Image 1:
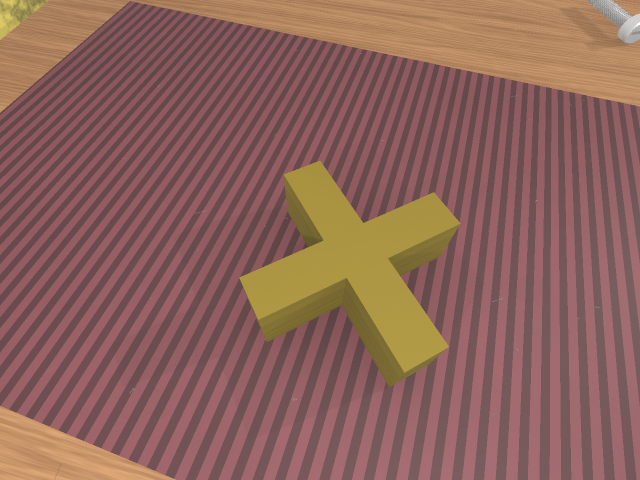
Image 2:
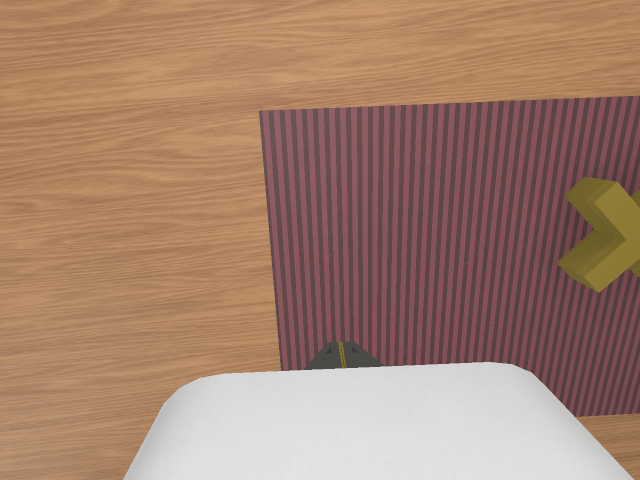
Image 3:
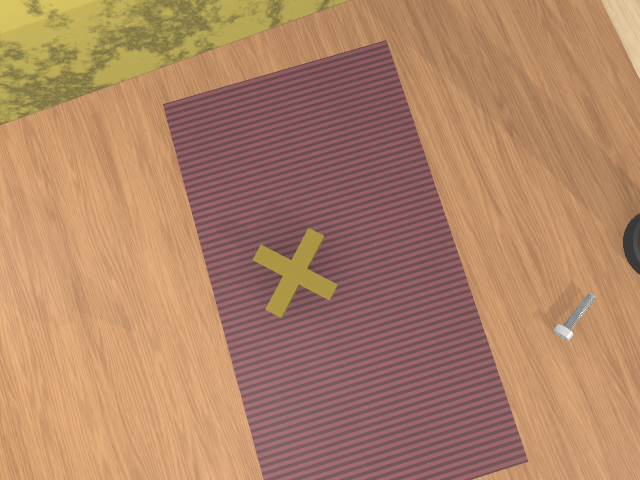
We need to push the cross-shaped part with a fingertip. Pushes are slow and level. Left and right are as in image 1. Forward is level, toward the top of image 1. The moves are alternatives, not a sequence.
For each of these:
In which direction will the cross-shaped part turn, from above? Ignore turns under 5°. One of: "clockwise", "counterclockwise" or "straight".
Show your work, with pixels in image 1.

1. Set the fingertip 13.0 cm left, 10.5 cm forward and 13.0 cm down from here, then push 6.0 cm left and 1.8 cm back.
Center of mass: (352, 265)
Path: (537, 213) to (423, 243)
The line of the push goes through the center of mass.
That leaves almost no lever to turn it.
Answer: straight

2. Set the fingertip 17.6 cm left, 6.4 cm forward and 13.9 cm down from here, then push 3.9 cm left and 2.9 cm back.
Center of mass: (352, 265)
Path: (454, 296) to (374, 359)
Looking along the push, its line passes 3.8 cm left of the center of mass.
Pushing on the left turns it clockwise.
Answer: clockwise

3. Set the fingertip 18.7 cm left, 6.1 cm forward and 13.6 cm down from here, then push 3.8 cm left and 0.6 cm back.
Center of mass: (352, 265)
Path: (433, 298) to (350, 311)
Looking along the push, its line passes 2.1 cm left of the center of mass.
Pushing on the left turns it clockwise.
Answer: clockwise

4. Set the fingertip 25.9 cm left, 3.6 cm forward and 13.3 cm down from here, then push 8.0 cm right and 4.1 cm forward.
Center of mass: (352, 265)
Path: (269, 354) to (446, 264)
Looking along the push, its line passes 2.0 cm right of the center of mass.
Pushing on the right turns it counterclockwise.
Answer: counterclockwise

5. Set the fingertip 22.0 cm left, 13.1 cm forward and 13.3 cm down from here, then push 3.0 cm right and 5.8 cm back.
Center of mass: (352, 265)
Path: (354, 174) to (426, 272)
Looking along the push, its line passes 2.9 cm left of the center of mass.
Pushing on the left turns it clockwise.
Answer: clockwise
